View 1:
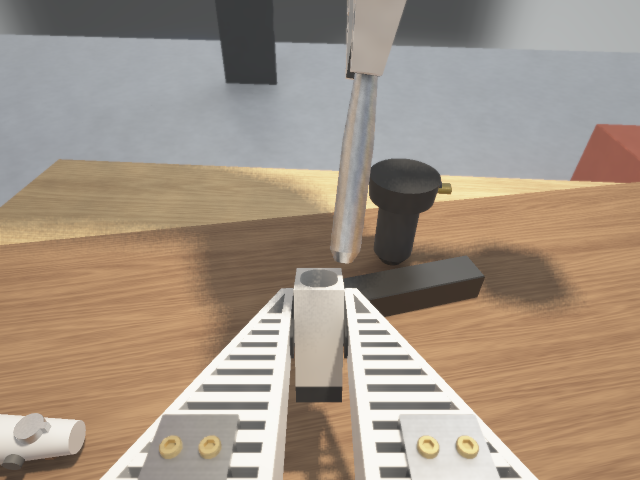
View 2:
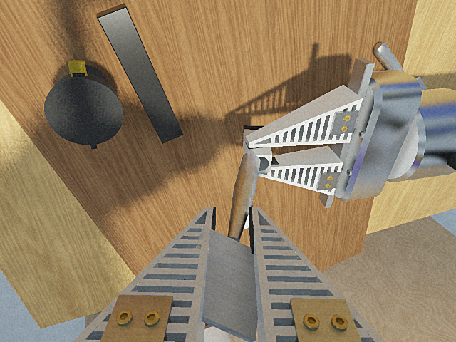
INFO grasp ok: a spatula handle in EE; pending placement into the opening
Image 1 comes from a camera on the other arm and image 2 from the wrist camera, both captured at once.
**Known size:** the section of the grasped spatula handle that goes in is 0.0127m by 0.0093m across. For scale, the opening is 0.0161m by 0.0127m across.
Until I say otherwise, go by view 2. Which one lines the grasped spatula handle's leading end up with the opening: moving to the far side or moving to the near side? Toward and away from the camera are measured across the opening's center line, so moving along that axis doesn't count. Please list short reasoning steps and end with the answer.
View 2: leading end at (251, 157), opening at (257, 163)
View 1: leading end at (343, 261), opening at (319, 278)
Let g be the gap along the axis, d the offset away from view 2's camera, and s the offset to the right in view 2
s ≈ -3.7 mm
In view 2 it looks -4.9 mm out along the axis: 0.59 g + 0.81 d + 0.01 s = -4.9
In view 1 it looks 5.8 mm out along the axis: 0.92 g - 0.05 d - 0.38 s = 5.8
Solving: g = 4.3 mm, d = -9.1 mm
Answer: Far side
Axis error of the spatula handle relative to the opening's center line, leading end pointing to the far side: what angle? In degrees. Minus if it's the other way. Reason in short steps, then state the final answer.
Leading end at (251, 157)
50 mm back along its center line: (242, 200)
If it were straight, that would be at (256, 208)
The difference has a component of 8.5 px to the near side
At about 1.33 px/mm, that's 8.5 / 1.33 = 6.4 mm
Its back end leans asin(6.4 / 50) = 7° that way, so its leading end points to the far side
Answer: 7
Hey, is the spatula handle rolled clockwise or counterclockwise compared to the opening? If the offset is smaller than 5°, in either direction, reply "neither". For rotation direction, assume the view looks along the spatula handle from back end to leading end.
Clockwise
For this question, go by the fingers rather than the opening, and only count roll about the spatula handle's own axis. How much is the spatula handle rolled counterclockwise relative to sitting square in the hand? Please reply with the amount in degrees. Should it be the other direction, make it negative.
-24
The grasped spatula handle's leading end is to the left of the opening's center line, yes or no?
Yes
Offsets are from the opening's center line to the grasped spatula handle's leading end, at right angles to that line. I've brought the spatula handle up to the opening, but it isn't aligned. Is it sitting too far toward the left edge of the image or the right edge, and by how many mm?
The left edge, 3.7 mm
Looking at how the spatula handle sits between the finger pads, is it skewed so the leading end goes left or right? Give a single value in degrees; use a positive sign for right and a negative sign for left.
9
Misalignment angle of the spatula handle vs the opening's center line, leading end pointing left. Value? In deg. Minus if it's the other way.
-8
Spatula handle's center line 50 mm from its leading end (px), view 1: (362, 111)
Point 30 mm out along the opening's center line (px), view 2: (260, 191)
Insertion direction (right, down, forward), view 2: [0.02, -0.62, 0.79]
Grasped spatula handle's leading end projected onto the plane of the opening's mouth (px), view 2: (251, 153)
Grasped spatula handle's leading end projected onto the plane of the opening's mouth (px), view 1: (343, 272)
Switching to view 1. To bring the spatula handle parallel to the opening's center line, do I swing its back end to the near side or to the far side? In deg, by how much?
Near side, 9°
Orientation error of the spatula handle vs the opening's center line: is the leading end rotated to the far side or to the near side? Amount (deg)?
Near side, 9°
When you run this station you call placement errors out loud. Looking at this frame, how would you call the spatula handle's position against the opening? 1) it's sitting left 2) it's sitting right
2
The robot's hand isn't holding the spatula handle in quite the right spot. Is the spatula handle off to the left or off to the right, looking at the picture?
It's off to the right.
